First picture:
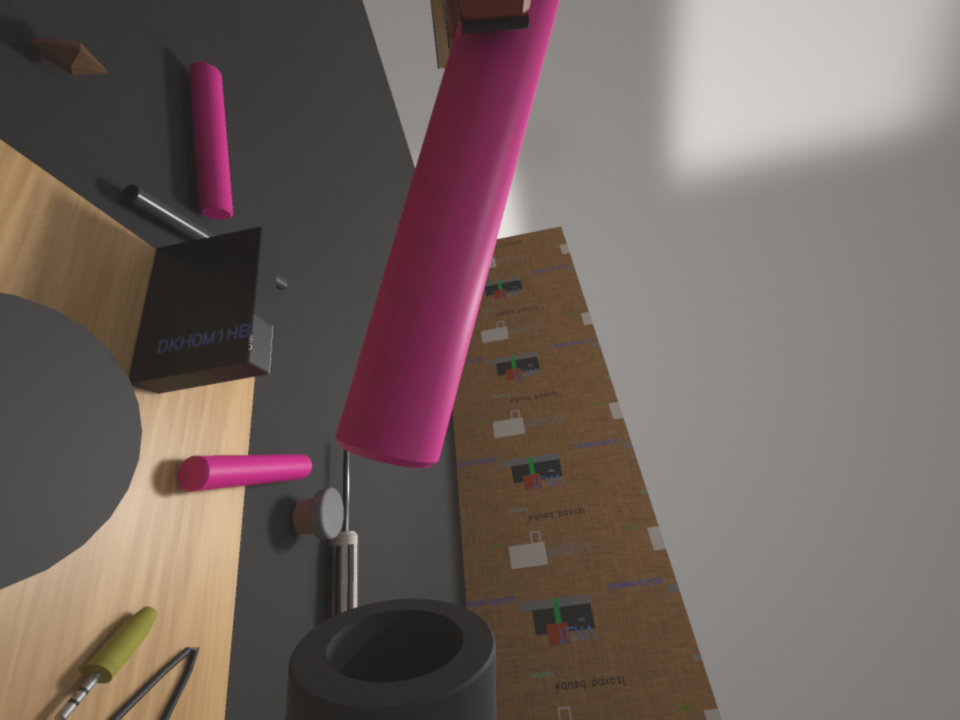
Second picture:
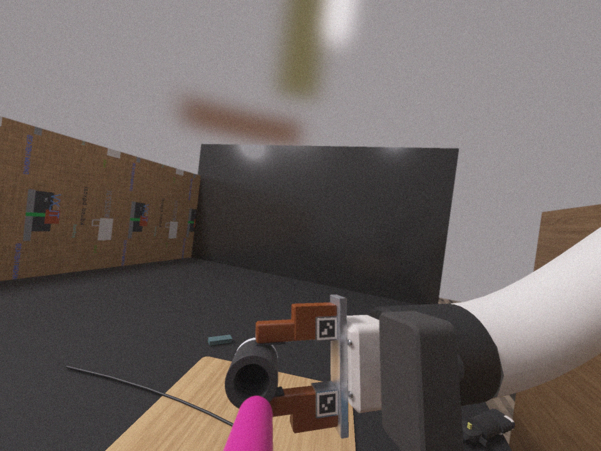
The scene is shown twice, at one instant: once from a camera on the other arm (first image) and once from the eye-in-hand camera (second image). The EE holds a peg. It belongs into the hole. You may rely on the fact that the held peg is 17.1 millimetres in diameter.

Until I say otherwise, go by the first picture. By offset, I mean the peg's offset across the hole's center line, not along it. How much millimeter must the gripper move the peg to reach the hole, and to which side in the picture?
2.7 mm to the right
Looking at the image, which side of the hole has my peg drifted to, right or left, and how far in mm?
Left, 2.7 mm
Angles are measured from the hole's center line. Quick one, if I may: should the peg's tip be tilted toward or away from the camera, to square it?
Toward
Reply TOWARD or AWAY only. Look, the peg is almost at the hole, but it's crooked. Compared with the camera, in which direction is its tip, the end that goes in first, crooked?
AWAY
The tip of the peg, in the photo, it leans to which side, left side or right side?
left
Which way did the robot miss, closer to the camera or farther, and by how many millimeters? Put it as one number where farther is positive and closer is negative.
-4.3 mm
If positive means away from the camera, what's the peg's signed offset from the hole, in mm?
-4.3 mm
